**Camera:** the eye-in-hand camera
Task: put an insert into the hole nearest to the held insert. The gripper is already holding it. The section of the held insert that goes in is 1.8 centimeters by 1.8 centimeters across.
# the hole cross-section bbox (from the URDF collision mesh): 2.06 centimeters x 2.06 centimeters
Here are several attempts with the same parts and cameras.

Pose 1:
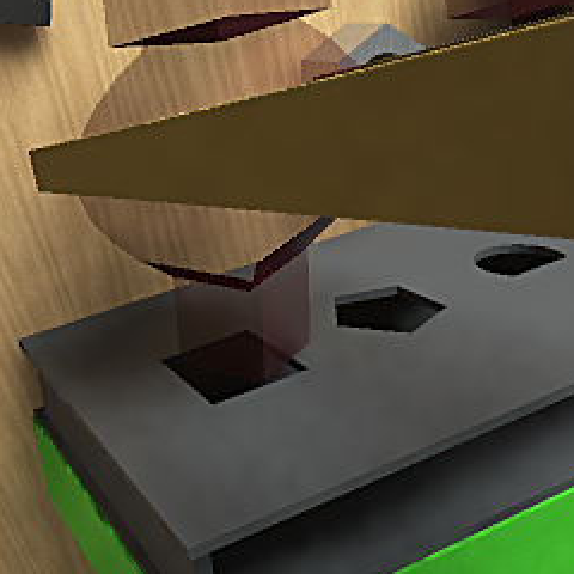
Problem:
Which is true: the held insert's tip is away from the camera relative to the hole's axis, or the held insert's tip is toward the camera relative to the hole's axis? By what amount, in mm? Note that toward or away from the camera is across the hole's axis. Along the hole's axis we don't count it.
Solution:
Away, 1.7 mm

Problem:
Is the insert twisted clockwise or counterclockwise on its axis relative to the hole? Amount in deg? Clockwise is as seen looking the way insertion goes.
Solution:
Counterclockwise, 27.7 deg

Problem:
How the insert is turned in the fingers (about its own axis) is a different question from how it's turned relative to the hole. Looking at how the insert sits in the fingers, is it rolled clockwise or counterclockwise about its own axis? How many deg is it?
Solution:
Counterclockwise, 22.4 deg

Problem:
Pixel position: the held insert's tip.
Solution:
[245, 353]

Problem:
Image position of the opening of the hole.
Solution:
[231, 364]

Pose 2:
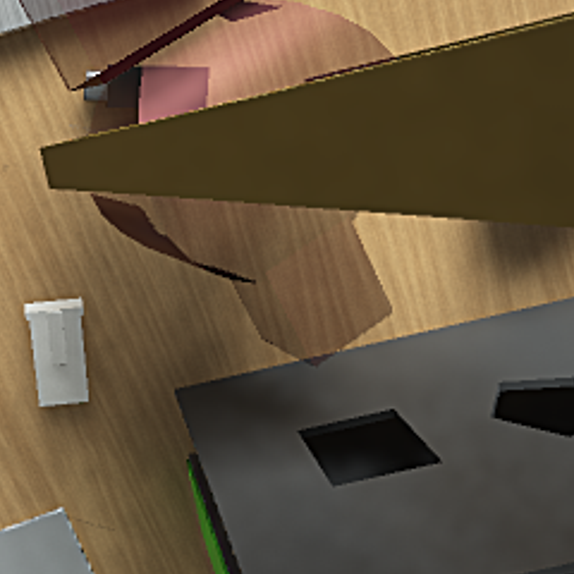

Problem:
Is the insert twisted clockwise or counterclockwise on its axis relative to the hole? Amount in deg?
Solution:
Counterclockwise, 14.7 deg

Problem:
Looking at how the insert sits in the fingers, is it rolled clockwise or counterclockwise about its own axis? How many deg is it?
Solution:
Clockwise, 10.1 deg

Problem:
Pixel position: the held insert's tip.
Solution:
[325, 328]

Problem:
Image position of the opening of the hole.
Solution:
[365, 445]
